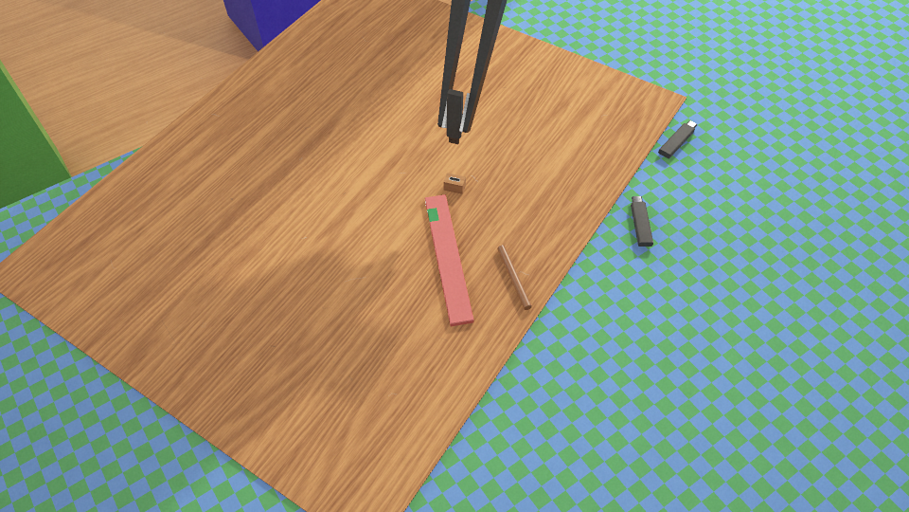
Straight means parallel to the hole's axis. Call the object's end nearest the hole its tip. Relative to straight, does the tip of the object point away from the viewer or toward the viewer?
toward
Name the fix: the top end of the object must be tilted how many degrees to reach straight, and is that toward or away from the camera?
3.8 degrees toward the camera
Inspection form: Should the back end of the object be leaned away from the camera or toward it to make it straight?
The back end should be leaned 3.8° toward the camera.
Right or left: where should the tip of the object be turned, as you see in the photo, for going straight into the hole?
right
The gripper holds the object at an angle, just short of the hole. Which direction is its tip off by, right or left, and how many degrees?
Left, 2.4 degrees
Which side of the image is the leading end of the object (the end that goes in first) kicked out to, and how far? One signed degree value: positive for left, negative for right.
2.4°
